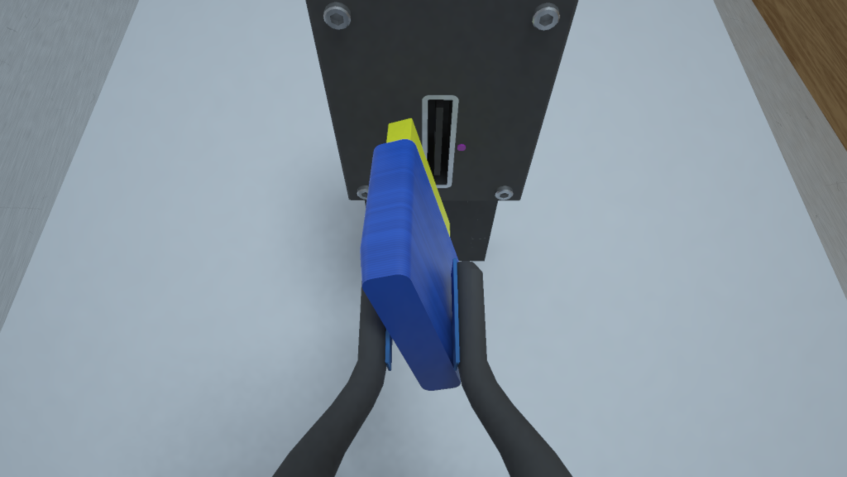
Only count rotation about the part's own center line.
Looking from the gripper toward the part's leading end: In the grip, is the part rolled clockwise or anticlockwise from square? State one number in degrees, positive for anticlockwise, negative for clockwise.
17

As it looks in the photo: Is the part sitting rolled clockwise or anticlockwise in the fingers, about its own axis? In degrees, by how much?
17 degrees anticlockwise

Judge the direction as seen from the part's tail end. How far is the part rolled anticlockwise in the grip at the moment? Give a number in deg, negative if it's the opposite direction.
17

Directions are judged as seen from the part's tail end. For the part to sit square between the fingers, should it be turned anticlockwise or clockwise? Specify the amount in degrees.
17 degrees clockwise
